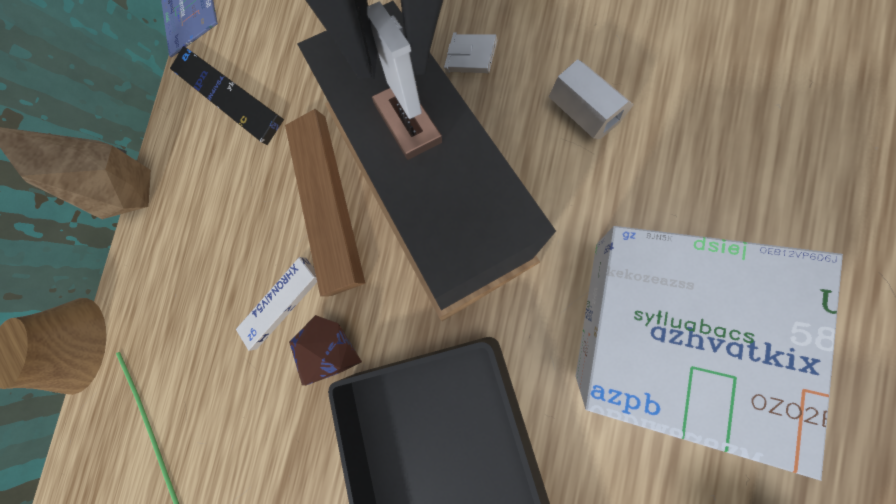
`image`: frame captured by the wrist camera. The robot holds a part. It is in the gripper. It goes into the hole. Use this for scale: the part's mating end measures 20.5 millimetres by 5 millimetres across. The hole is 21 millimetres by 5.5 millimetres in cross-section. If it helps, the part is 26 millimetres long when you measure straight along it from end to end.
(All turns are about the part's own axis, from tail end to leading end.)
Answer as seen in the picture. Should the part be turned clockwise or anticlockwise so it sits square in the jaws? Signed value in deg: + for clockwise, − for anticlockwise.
23.3
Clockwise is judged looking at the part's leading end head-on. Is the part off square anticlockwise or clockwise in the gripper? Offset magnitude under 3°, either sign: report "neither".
clockwise
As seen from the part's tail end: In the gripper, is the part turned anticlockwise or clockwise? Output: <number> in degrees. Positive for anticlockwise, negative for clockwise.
23.3
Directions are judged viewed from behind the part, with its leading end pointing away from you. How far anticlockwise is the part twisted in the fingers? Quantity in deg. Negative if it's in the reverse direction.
23.3
